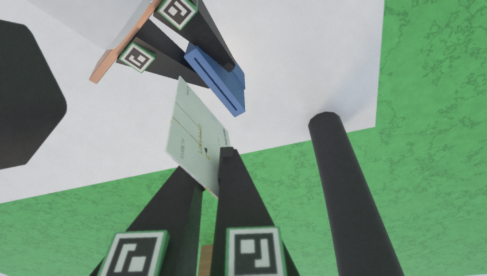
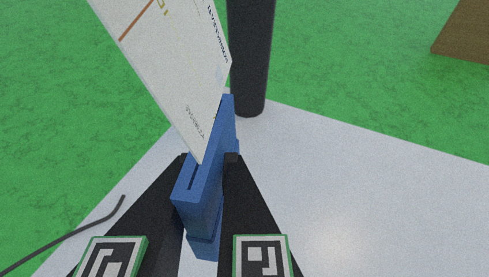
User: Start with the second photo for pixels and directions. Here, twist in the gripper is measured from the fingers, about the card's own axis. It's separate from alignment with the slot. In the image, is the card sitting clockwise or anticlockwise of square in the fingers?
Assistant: anticlockwise

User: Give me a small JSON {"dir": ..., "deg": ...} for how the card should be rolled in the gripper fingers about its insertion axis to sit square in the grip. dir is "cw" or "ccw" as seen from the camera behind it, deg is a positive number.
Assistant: {"dir": "cw", "deg": 31}

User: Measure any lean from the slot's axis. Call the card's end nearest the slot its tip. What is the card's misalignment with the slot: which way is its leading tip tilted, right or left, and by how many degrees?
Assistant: Right, 12 degrees

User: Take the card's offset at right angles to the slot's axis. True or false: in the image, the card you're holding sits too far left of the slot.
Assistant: False

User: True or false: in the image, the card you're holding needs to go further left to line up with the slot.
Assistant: True

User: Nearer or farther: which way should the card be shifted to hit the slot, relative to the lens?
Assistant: Farther
